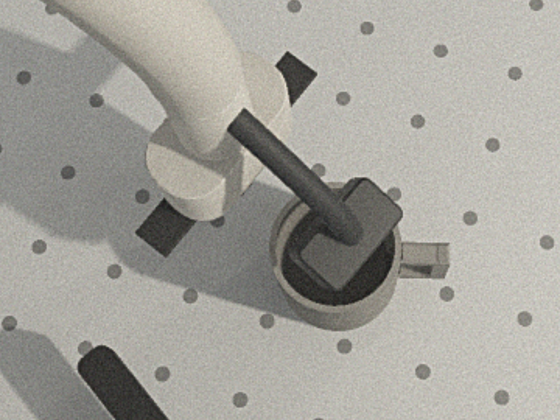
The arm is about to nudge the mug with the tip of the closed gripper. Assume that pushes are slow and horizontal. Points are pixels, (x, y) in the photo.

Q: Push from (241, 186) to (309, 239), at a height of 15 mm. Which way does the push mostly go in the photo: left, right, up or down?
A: right

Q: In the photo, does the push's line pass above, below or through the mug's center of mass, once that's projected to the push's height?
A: Through it

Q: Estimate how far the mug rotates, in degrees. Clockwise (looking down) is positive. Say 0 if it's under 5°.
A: 0
